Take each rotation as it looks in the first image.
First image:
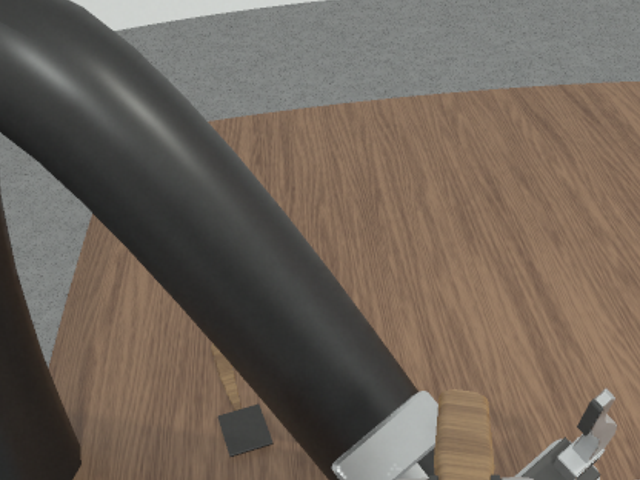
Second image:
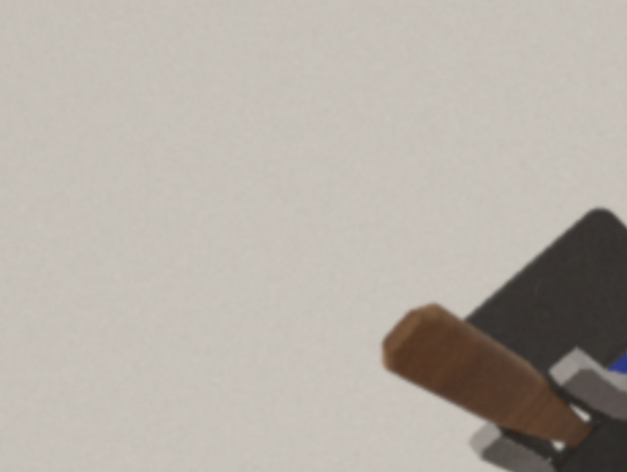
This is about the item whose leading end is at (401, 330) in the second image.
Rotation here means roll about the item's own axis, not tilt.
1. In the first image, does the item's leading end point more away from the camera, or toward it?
Away
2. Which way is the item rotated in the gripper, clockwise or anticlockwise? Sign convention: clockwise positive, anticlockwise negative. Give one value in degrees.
8
